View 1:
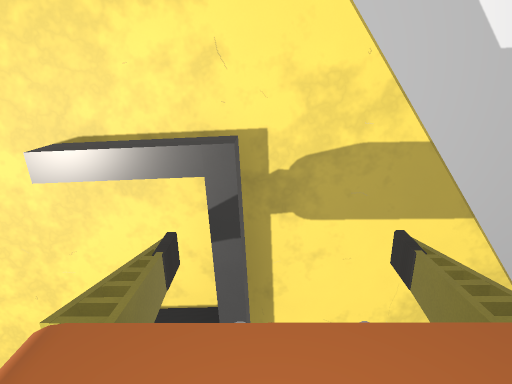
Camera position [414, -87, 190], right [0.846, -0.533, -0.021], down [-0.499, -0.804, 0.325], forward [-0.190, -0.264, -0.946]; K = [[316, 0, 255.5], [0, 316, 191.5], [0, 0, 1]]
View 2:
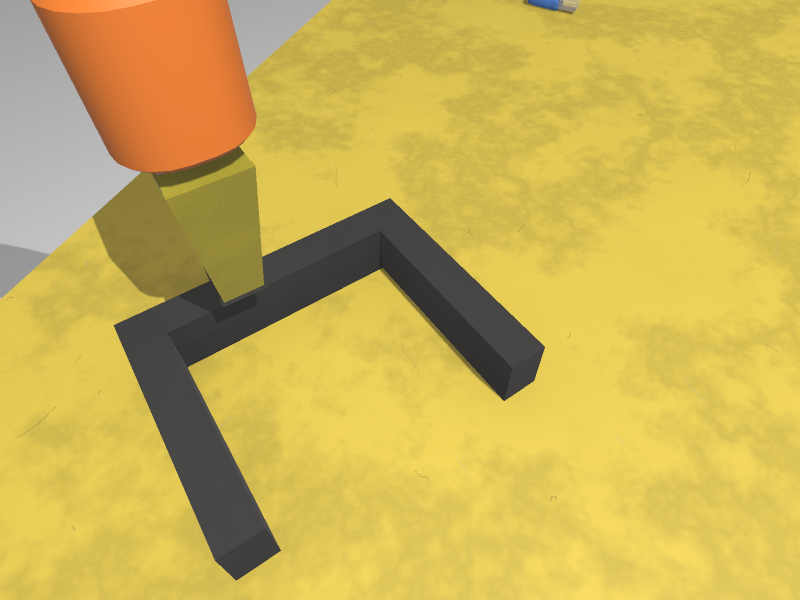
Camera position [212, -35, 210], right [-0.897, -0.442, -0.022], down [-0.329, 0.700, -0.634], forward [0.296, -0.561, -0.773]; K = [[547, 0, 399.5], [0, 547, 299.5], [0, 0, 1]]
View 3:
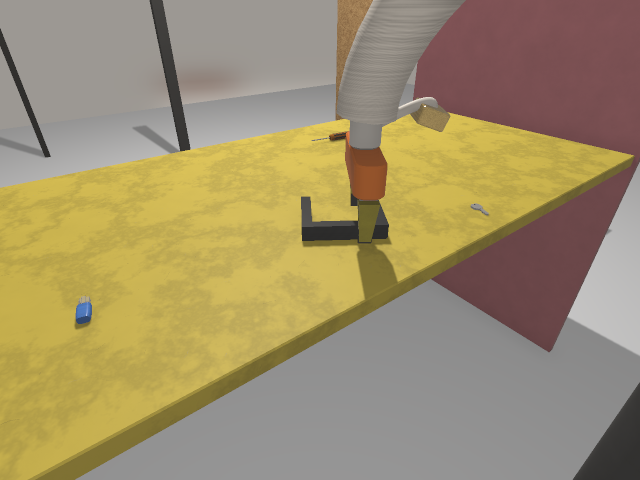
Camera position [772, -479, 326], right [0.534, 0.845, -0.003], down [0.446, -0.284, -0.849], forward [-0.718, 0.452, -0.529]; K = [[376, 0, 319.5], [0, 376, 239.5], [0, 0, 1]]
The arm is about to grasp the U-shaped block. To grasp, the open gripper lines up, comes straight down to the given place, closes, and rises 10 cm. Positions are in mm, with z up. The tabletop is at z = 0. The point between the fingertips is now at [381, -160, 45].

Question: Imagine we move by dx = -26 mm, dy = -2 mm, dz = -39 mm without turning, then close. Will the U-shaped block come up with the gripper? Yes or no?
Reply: Yes

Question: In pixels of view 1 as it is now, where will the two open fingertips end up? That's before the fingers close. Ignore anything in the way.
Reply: [164, 240] and [332, 238]

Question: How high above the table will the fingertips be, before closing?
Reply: 7 mm
